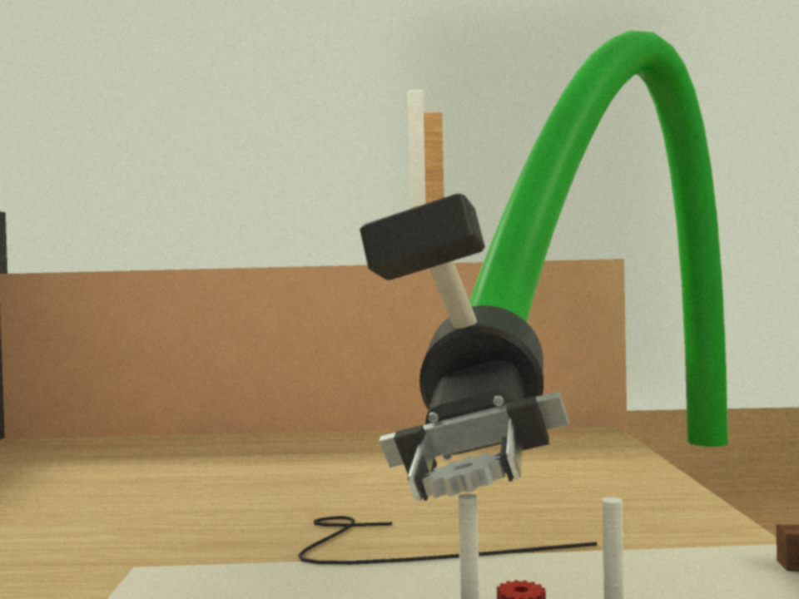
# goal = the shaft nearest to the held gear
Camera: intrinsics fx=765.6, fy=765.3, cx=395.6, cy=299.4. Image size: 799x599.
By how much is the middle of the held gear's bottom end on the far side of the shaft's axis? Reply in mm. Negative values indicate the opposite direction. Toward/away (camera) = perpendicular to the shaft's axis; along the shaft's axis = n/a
0

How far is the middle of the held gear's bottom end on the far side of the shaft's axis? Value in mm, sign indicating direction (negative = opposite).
0

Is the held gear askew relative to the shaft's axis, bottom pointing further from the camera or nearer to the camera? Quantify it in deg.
2.2° nearer

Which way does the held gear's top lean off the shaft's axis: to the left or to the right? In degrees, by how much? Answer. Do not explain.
15.1° left

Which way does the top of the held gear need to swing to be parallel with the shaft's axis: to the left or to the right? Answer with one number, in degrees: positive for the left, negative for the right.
-15.1

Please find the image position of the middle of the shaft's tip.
x=467, y=496

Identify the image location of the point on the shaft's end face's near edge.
x=467, y=499

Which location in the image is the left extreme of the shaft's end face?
x=458, y=496

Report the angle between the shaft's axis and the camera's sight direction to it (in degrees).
74.3

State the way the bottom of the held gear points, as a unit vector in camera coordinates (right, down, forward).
[0.28, 0.96, -0.04]

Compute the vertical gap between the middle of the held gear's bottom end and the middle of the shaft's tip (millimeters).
6

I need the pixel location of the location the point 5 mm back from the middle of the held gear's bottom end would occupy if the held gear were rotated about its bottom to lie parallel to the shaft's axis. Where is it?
x=467, y=471

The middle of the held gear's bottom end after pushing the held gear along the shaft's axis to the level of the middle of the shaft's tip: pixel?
x=467, y=496
